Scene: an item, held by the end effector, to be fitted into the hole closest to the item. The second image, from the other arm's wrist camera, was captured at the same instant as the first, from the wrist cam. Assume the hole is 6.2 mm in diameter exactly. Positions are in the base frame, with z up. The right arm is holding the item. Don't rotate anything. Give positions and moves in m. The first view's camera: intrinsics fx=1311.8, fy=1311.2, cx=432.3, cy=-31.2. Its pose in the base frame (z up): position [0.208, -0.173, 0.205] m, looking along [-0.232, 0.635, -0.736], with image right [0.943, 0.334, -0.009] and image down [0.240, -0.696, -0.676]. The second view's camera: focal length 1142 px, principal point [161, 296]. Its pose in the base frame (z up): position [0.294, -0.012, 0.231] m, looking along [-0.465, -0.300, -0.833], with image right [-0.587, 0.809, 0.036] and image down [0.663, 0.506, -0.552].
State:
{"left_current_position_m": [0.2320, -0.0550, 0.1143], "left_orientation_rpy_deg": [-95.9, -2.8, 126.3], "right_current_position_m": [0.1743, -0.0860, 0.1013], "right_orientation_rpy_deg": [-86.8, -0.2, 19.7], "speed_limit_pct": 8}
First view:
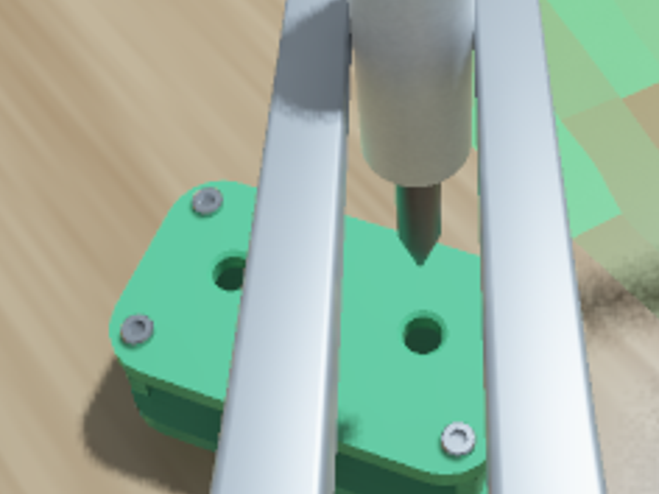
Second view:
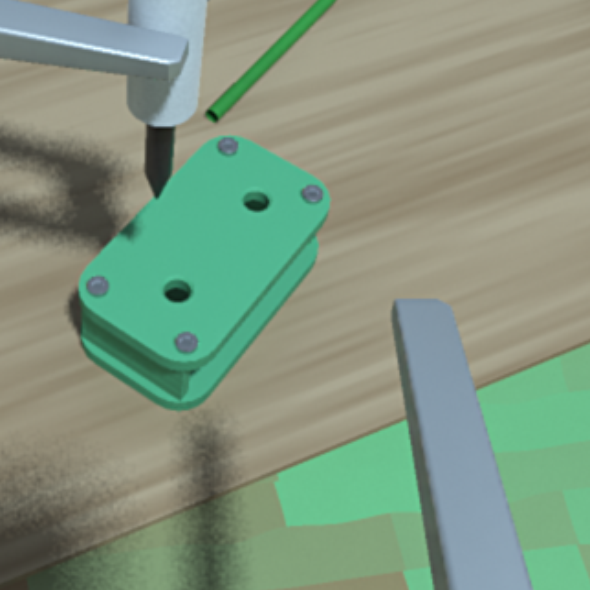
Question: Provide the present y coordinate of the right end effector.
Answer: -0.0860 m
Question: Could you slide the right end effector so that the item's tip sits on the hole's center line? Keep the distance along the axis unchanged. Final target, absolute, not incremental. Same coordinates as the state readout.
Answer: [0.1722, -0.0807, 0.1013]
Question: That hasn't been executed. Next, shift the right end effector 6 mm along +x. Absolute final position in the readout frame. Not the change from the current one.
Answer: [0.1803, -0.0860, 0.1013]
